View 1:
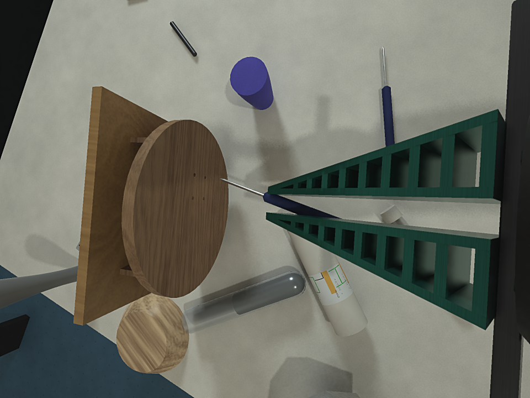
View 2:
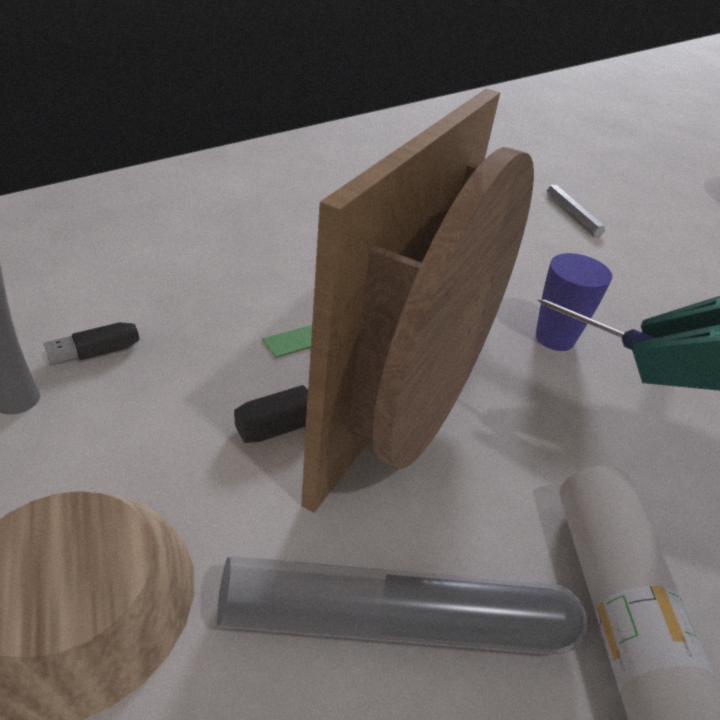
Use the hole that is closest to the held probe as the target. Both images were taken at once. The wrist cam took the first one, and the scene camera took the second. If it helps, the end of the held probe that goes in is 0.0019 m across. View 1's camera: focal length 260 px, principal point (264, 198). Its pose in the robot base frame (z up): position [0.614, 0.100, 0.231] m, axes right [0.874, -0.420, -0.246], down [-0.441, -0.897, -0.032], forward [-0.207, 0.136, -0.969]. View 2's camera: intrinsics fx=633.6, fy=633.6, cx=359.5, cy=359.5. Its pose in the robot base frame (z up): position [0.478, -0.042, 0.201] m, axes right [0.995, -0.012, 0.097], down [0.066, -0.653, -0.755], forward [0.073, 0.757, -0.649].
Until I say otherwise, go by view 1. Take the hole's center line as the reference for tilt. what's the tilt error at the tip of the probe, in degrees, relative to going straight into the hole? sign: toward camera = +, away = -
-9°
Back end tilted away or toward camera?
toward
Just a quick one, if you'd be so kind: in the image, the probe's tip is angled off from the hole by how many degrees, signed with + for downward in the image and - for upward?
-15°
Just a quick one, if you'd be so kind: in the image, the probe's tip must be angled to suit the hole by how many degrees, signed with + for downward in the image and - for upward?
+15°
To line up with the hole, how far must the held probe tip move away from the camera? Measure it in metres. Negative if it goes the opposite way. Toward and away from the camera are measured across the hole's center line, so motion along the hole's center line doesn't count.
-0.0003
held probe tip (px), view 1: (219, 178)
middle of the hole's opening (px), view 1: (194, 174)
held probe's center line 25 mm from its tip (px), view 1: (252, 191)
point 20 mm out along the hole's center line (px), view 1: (222, 176)
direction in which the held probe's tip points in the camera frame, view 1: [-0.87, -0.33, 0.36]
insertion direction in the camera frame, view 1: [-0.97, -0.06, 0.25]
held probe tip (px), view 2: (537, 299)
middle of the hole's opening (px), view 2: (492, 279)
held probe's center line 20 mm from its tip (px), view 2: (587, 320)
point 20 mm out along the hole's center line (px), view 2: (543, 298)
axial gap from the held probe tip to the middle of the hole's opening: 0.0183 m
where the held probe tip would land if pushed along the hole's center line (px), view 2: (490, 282)
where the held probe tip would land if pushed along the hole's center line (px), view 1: (194, 177)
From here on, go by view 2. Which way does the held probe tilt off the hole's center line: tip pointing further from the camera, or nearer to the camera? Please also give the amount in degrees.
further, 18 degrees
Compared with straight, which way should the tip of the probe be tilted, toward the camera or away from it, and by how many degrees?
Toward the camera, 18°
